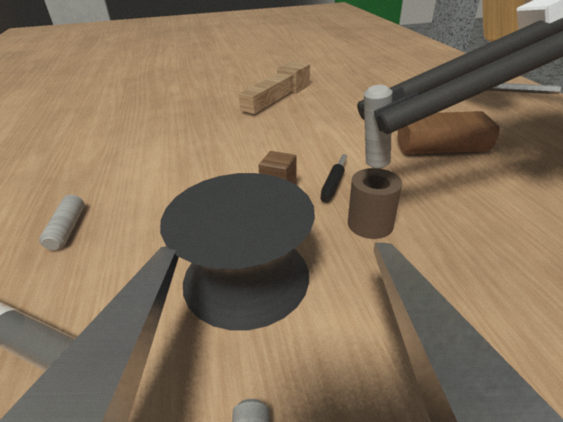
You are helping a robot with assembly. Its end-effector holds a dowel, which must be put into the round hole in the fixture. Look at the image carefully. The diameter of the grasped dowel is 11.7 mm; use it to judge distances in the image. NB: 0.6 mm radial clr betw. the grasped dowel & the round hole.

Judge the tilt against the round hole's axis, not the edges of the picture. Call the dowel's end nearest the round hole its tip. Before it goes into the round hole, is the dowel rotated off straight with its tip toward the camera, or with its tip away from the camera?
It's rotated with its tip away from the camera.
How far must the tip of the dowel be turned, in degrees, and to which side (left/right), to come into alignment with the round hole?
7 degrees, left
